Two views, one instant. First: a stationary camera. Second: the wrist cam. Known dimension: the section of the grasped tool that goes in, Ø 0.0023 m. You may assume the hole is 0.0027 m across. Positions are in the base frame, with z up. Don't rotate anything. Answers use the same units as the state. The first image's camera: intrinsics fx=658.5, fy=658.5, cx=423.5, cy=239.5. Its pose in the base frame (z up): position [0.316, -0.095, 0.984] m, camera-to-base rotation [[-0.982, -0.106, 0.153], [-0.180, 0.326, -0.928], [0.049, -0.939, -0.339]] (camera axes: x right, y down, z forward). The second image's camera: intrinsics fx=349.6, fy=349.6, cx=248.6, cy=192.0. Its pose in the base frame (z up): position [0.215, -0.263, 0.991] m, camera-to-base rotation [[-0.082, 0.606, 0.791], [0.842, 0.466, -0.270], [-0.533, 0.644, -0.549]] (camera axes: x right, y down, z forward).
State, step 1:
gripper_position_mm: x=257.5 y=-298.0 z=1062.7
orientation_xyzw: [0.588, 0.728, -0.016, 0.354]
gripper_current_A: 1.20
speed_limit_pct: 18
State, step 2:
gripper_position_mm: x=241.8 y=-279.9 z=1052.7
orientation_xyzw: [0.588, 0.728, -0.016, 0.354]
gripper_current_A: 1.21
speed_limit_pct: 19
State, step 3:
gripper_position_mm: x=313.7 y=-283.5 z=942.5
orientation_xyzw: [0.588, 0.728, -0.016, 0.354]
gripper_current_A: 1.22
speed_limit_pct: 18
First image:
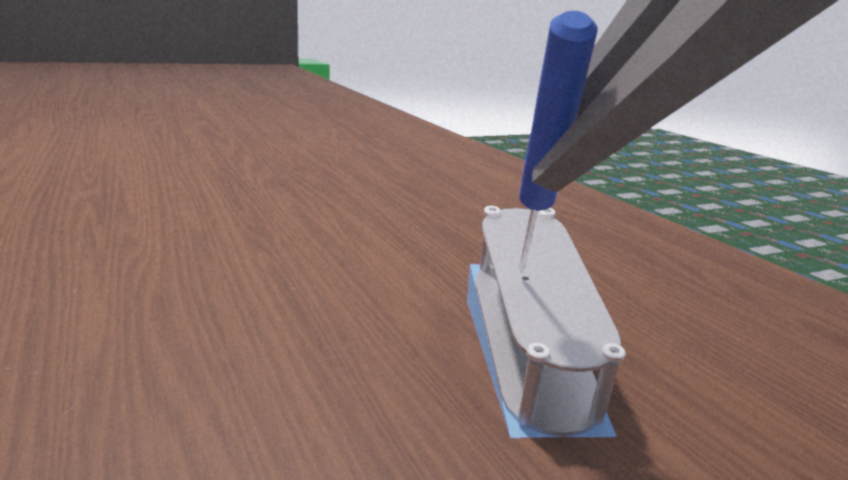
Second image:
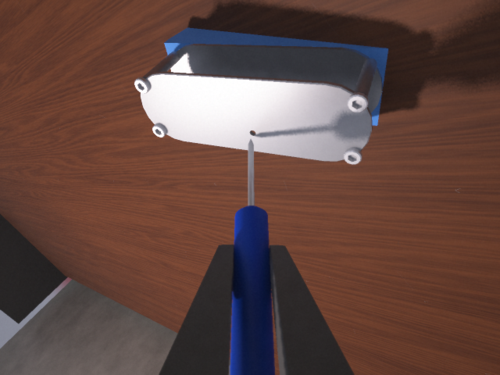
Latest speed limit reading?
18%
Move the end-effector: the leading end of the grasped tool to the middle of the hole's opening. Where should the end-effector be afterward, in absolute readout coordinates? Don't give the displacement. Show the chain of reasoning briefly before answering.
Now at x=313.7 y=-283.5 z=942.5
Move by x=-1.8 y=-0.4 z=-1.8
x: 313.7 - 1.8 = 311.9
y: -283.5 - 0.4 = -283.9
z: 942.5 - 1.8 = 940.7
Answer: x=311.9 y=-283.9 z=940.7
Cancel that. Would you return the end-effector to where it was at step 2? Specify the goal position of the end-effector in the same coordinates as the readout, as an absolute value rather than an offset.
x=241.8 y=-279.9 z=1052.7
